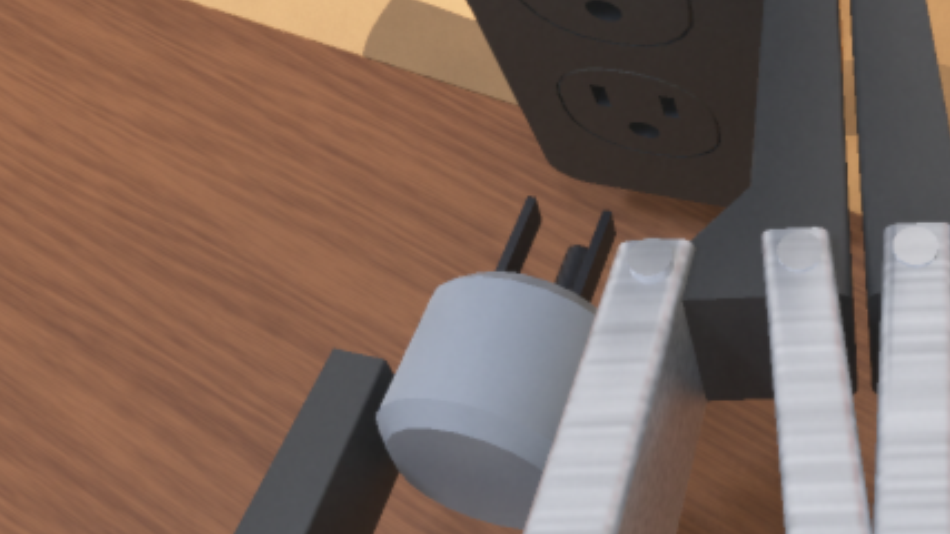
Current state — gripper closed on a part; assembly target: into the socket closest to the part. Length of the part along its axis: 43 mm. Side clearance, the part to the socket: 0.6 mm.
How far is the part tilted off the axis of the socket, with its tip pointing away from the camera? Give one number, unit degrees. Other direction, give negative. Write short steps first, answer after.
If it were straight, the part would be seen about 71° from end-on
It's seen about 60° from end-on
Its back end leans 71 - 60 = 11° closer to the camera, so its tip points farther from the camera
=> 11
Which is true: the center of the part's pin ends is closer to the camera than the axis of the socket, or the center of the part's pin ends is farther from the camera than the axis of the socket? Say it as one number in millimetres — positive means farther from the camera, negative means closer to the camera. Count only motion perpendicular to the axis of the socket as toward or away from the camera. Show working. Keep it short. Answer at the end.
Tip at [577, 231], socket at [639, 115]
Gap along the axis ≈ 26.9 mm
Pushed straight in, it lands at [622, 89]
Its miss has a component of 19.2 px closer to the camera
Scale that way ≈ 2.39 px/mm
Offset = 19.2 / 2.39 = 8.0 mm
=> -8.0
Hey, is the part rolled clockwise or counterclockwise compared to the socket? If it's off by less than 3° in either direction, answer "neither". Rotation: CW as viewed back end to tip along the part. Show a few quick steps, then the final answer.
Across its tip, its midline runs from [536, 223] to [618, 239]
Matched to the socket, that would run from [536, 223] to [618, 239]
So it's rolled about 0°
=> neither
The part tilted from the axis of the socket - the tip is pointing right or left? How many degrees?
right, 3°
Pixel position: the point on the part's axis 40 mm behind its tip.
[486, 460]
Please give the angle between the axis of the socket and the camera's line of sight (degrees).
65°
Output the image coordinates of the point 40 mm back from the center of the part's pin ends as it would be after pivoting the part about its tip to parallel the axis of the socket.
[499, 478]
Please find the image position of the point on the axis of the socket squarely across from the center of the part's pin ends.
[596, 253]
